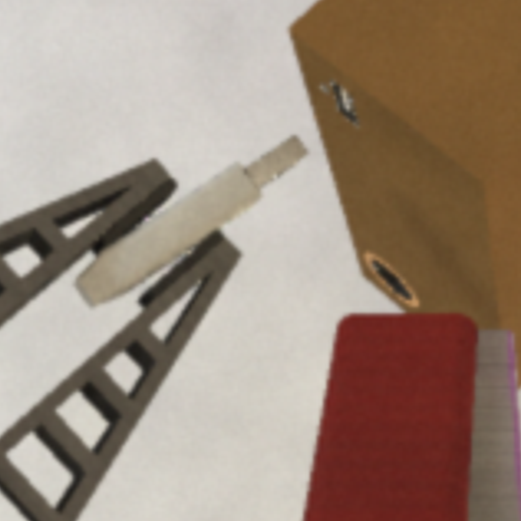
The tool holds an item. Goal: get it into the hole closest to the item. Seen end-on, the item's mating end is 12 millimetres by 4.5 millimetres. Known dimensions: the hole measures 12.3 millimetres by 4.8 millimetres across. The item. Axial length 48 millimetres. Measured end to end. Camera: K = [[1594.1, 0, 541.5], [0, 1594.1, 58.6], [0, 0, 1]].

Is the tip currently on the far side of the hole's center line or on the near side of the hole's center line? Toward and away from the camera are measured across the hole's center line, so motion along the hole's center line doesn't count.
far side
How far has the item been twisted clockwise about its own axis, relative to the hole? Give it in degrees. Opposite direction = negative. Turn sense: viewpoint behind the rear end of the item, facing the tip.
25
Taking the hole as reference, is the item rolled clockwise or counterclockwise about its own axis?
clockwise
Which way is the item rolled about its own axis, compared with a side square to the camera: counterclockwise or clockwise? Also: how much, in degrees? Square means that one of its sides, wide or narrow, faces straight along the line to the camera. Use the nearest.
3° counterclockwise
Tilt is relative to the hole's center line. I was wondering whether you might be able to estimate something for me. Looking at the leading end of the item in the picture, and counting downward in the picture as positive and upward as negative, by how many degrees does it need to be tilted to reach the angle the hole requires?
-9°
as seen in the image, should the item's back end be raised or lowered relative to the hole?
it should be lowered.
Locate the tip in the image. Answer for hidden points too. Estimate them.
(296, 149)
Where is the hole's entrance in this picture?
(345, 103)
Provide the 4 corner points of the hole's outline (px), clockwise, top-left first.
(331, 80), (350, 94), (358, 126), (340, 112)
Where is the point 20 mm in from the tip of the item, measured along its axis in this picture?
(210, 207)
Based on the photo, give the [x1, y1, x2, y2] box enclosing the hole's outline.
[331, 80, 358, 126]
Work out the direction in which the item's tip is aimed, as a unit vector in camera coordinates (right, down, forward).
[0.74, -0.52, 0.42]
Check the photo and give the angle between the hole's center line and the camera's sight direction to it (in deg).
74
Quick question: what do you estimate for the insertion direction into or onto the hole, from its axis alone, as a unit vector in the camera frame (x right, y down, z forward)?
[0.66, -0.65, 0.37]
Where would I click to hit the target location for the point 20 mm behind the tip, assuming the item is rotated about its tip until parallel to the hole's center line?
(220, 221)
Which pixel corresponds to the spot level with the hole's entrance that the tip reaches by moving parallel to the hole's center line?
(330, 117)
